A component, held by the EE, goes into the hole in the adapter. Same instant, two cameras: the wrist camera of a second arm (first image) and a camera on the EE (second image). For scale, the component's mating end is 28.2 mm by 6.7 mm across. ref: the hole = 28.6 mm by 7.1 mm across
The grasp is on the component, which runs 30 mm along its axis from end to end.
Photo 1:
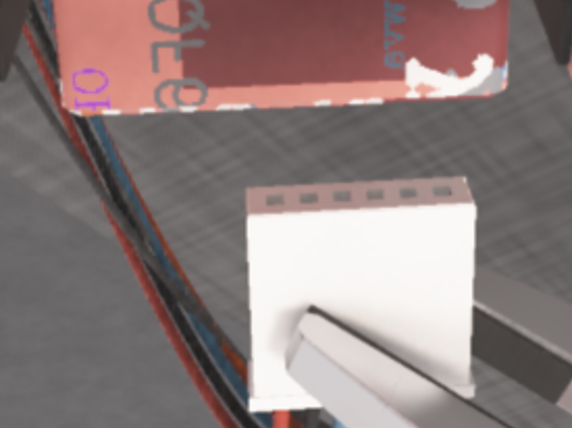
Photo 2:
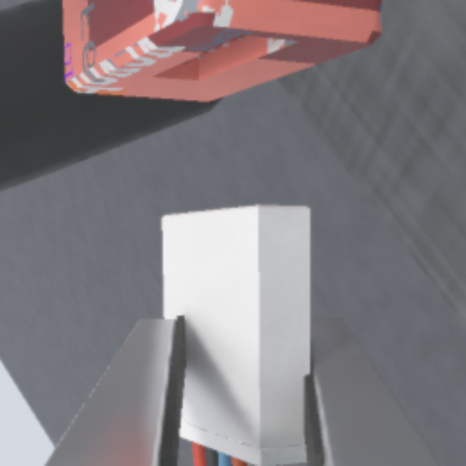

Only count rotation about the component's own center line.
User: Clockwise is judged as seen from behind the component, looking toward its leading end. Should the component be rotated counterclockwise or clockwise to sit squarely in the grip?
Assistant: Counterclockwise
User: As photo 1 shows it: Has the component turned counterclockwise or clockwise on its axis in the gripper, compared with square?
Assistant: Counterclockwise
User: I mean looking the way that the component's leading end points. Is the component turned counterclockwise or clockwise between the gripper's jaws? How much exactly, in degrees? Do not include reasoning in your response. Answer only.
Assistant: Clockwise, 26°
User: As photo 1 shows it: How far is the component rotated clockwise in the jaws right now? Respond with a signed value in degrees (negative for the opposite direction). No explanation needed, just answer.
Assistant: -26
